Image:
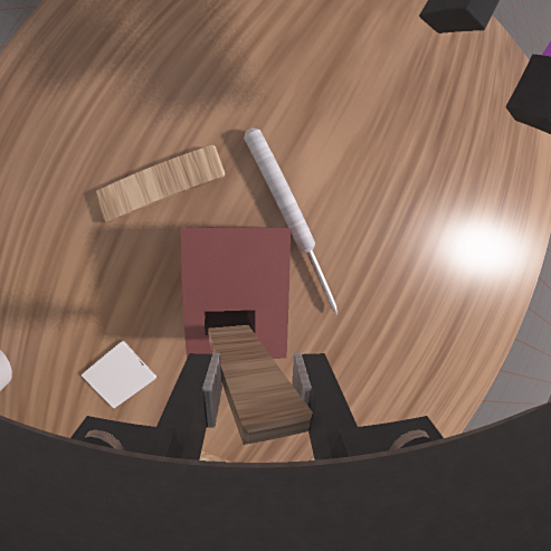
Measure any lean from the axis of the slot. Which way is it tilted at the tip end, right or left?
left
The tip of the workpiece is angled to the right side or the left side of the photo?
It is angled to the left side.
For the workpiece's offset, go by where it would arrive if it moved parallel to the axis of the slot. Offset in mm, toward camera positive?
-3.2 mm
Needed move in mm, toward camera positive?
3.2 mm
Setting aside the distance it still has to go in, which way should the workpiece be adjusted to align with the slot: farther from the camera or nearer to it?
Nearer
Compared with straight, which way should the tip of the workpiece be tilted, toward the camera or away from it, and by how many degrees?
Away from the camera, 2.4°
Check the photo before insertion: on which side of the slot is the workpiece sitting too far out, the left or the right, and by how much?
The left, 1.4 mm
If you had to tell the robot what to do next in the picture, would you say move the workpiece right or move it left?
I'd say move it right.
